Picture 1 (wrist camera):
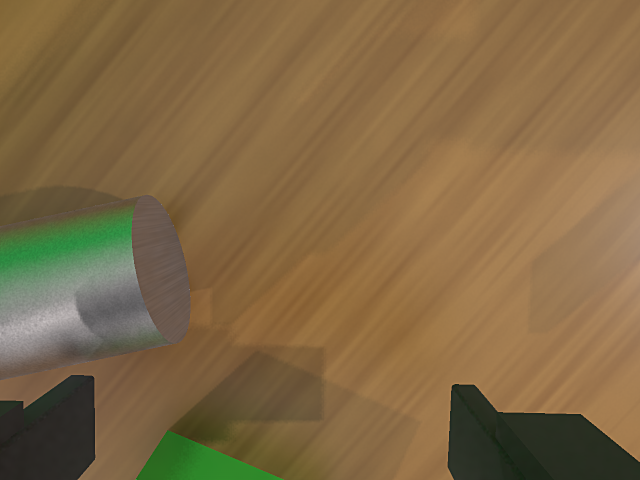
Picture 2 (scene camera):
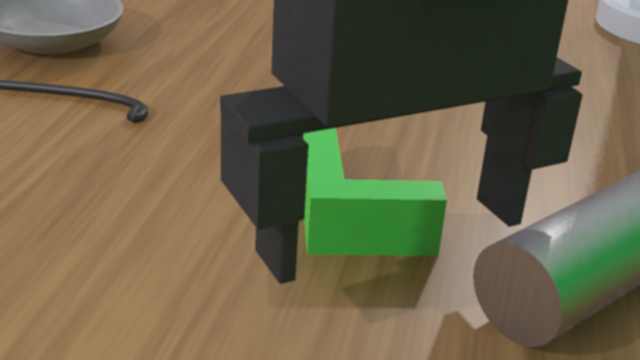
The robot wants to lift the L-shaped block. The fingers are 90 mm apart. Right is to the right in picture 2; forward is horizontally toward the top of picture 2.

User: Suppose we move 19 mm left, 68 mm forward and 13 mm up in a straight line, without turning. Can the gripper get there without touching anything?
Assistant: Yes
